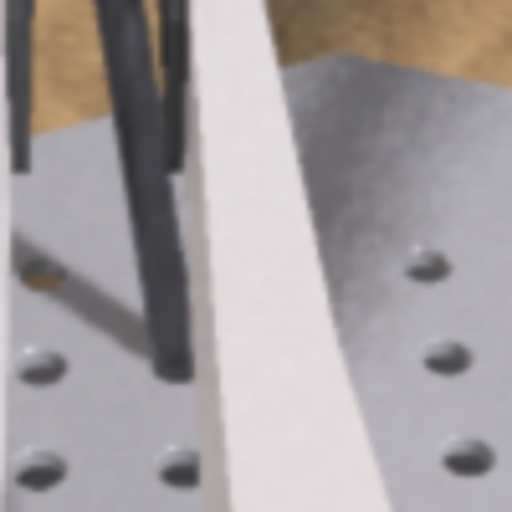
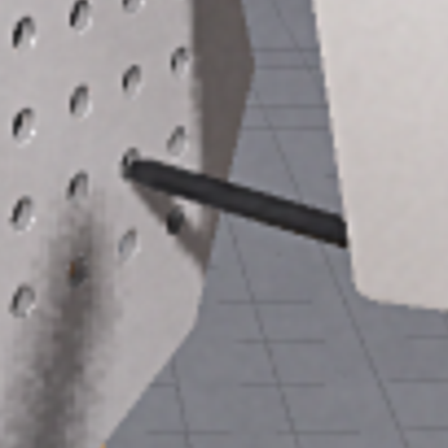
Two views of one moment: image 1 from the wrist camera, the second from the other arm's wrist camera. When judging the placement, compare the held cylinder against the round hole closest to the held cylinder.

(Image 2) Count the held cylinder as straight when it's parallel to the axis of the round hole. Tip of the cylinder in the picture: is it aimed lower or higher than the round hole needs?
higher
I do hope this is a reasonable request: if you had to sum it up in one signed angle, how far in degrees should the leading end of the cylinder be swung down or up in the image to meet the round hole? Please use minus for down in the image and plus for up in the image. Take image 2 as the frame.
-3°
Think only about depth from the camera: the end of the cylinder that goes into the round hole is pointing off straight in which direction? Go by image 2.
Toward the camera
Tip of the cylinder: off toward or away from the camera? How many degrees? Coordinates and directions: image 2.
Toward, 9°
